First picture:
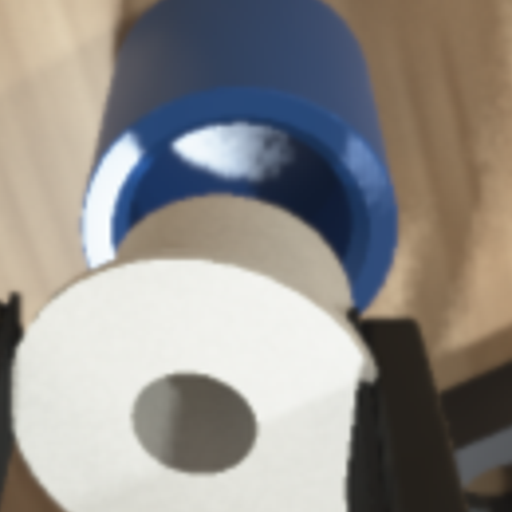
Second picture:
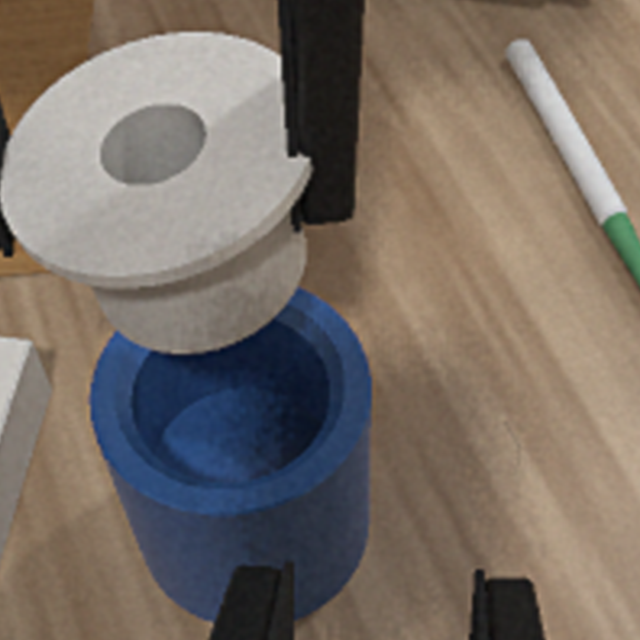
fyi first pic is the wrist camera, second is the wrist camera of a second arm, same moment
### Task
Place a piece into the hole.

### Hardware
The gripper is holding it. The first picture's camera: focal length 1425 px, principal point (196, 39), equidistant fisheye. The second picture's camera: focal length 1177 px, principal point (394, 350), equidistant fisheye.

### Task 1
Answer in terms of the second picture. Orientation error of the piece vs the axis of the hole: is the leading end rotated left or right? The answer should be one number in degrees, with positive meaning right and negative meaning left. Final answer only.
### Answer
7.7
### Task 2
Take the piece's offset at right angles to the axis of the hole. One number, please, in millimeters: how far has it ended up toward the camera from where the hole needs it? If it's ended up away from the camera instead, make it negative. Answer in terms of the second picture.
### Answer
-3.8 mm
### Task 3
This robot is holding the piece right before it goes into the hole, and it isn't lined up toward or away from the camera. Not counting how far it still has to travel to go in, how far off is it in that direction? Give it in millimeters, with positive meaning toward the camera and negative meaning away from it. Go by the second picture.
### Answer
-3.8 mm
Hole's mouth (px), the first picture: (240, 234)
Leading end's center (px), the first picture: (227, 305)
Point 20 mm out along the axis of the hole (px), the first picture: (239, 323)
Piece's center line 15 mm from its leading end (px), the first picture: (204, 386)
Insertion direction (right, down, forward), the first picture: [0.03, -0.35, 0.93]
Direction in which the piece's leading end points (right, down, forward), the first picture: [0.16, -0.35, 0.92]
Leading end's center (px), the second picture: (199, 262)
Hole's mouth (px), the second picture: (228, 386)
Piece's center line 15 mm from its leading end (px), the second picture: (167, 181)
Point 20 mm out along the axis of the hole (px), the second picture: (213, 297)
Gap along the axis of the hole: 0.0224 m
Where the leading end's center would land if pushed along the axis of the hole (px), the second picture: (217, 364)
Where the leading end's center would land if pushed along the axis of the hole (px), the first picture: (229, 207)
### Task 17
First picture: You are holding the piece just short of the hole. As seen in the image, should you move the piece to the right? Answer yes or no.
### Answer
Yes
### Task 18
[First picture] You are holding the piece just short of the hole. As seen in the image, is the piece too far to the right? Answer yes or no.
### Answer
No
